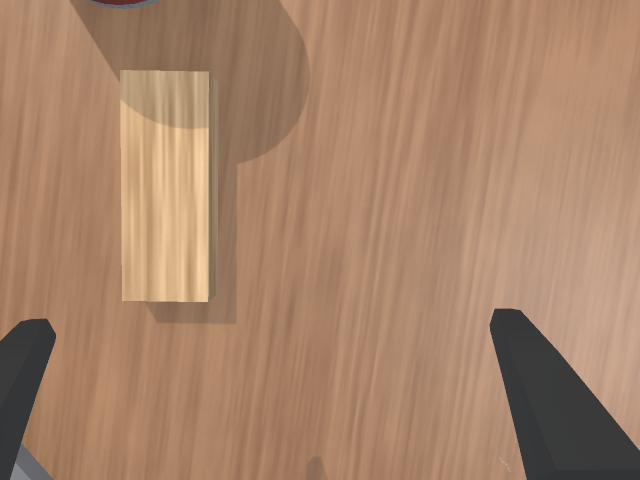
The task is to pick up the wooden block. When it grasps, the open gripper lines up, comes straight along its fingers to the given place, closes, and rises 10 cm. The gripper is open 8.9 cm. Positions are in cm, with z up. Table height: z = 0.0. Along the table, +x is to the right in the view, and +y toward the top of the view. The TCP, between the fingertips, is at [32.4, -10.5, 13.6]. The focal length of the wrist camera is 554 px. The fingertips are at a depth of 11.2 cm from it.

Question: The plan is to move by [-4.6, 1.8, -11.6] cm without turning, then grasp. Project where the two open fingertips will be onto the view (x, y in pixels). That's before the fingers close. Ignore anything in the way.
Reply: [72, 220] and [290, 215]

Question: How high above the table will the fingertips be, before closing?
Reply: 2.0 cm

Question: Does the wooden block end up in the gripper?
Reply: Yes.
